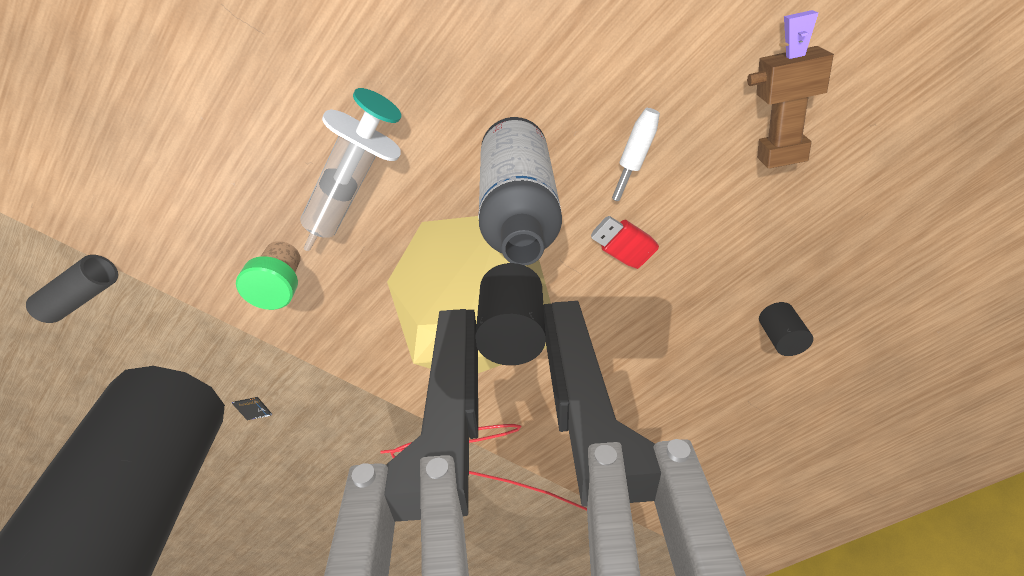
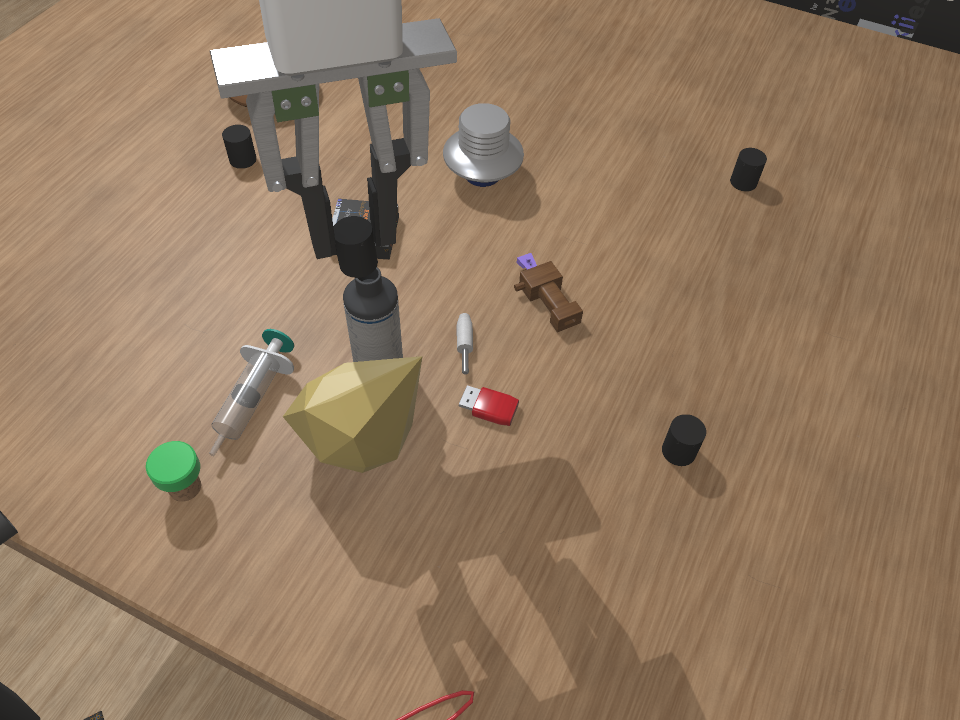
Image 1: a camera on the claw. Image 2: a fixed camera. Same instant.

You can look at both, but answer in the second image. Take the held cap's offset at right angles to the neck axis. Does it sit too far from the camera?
No.
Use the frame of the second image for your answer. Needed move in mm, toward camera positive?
-5.4 mm
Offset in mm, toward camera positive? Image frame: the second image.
5.4 mm
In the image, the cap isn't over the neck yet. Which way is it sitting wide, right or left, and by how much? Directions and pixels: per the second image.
Left, 3.9 mm
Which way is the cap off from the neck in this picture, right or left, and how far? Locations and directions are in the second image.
Left, 3.9 mm
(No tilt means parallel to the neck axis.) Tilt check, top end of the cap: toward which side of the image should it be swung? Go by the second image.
Right
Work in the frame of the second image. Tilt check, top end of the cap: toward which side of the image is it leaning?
Left
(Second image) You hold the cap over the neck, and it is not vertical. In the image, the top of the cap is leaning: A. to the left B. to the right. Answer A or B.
A
